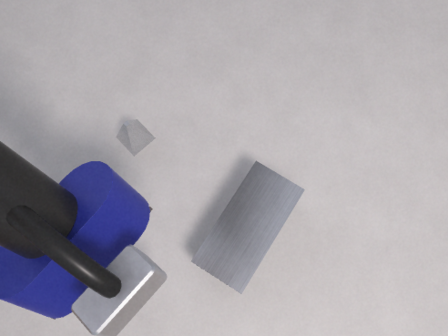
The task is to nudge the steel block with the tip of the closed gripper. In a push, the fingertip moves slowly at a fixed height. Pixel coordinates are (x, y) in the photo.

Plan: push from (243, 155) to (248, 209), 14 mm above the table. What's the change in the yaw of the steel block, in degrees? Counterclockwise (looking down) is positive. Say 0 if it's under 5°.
-15
